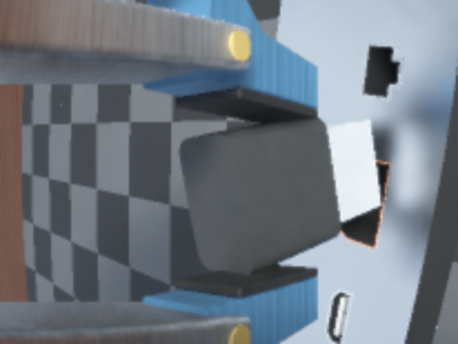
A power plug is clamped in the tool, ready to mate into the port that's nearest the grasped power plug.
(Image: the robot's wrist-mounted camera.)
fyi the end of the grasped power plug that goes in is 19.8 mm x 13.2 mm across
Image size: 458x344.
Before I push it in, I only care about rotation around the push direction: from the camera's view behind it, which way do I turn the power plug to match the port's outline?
Clockwise
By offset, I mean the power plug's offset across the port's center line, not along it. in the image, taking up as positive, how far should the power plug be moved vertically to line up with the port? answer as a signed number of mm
-8.9 mm
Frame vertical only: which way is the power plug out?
Toward the top
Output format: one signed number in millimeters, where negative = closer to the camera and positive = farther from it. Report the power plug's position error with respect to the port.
-2.2
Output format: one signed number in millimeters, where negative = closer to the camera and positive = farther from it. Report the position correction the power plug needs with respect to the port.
2.2
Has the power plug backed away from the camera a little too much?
No
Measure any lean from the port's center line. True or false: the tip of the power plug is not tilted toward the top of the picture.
False
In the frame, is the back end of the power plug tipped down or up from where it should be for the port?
down
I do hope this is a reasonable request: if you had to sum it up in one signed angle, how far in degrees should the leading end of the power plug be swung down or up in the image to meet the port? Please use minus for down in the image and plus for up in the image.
-10°
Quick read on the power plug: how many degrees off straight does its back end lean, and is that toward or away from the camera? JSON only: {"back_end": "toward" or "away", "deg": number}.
{"back_end": "away", "deg": 3}
